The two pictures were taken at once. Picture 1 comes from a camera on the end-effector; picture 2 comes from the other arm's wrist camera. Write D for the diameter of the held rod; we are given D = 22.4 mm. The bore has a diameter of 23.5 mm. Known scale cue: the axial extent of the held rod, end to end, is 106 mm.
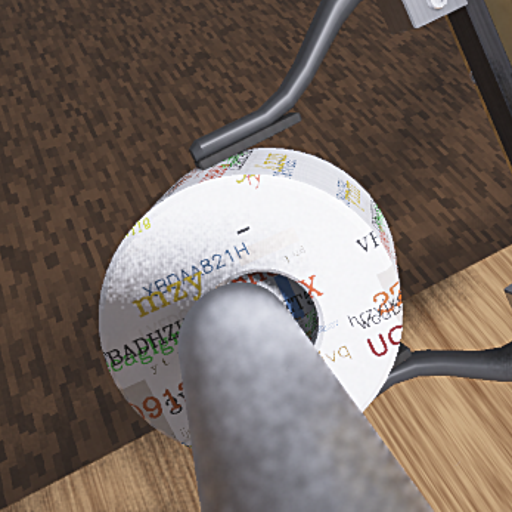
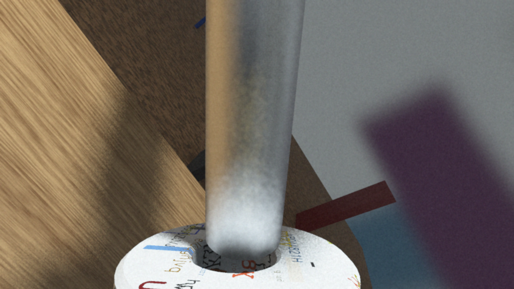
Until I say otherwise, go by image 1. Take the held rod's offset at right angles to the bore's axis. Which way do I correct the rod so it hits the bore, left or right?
right

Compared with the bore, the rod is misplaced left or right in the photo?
Left

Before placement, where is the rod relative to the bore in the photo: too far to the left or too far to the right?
It's too far to the left.

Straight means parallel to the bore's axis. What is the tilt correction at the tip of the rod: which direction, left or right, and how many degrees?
Right, 13°

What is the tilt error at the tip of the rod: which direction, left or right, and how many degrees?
Left, 13°

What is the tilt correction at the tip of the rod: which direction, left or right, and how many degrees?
Right, 13°

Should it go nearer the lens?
Yes

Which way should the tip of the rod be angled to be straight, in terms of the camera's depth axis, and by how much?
Toward the camera, 14°

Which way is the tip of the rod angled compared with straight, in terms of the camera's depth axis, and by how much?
Away from the camera, 14°
